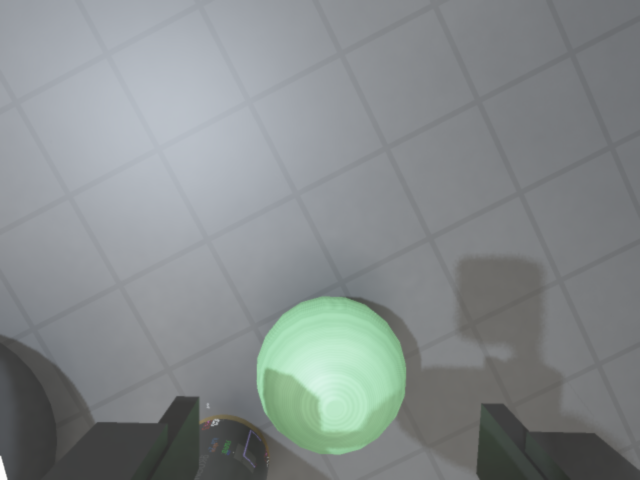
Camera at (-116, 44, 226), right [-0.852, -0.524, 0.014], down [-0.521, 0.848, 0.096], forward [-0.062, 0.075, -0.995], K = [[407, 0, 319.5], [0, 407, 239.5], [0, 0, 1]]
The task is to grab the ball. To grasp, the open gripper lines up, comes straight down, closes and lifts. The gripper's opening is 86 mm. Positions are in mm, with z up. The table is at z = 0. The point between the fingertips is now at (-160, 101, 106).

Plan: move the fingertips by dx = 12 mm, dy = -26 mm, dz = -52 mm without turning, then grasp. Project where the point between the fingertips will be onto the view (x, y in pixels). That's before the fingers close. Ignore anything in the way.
(340, 300)

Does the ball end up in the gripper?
No
